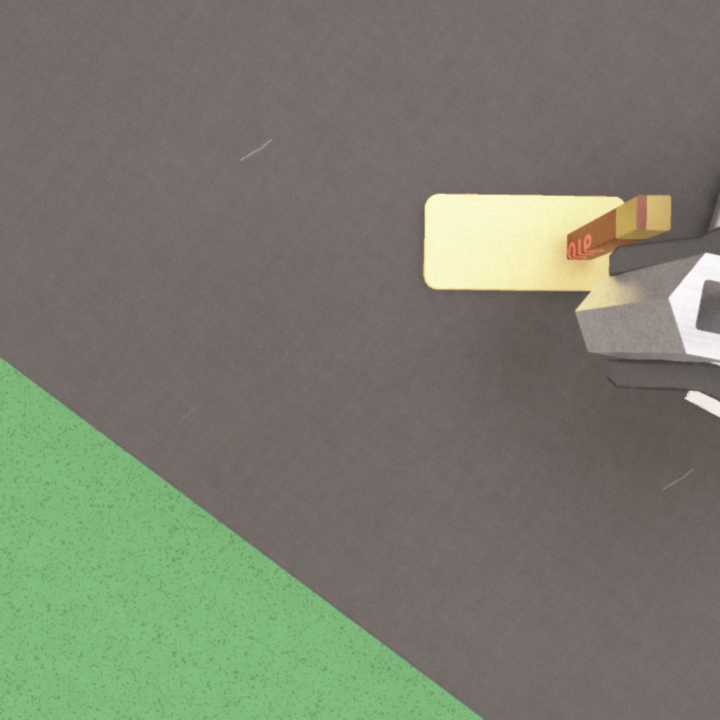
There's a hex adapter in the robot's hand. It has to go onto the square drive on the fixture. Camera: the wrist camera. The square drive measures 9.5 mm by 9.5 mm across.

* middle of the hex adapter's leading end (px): (614, 319)
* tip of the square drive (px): (653, 212)
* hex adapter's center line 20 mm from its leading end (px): (672, 313)
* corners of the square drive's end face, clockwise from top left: (636, 195), (671, 195), (670, 230), (636, 229)
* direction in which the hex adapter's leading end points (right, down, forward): [-0.07, -0.03, 1.00]
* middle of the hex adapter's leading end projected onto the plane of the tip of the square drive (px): (604, 320)
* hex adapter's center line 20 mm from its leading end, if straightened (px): (667, 312)
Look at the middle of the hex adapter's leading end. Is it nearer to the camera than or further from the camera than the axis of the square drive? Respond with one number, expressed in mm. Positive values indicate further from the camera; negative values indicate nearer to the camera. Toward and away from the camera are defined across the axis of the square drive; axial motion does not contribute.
-21.4
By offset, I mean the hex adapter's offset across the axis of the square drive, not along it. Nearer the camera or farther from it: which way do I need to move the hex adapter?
Farther from it.
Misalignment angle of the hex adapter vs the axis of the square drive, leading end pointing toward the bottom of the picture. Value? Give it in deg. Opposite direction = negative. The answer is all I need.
-2
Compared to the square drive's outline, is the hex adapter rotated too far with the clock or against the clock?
with
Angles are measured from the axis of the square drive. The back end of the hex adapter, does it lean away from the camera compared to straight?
Yes
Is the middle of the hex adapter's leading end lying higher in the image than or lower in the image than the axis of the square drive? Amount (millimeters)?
24.2 mm lower
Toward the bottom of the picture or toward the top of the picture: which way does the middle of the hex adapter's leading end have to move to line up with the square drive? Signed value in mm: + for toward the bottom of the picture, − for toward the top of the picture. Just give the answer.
-24.2
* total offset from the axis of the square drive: 32.3 mm
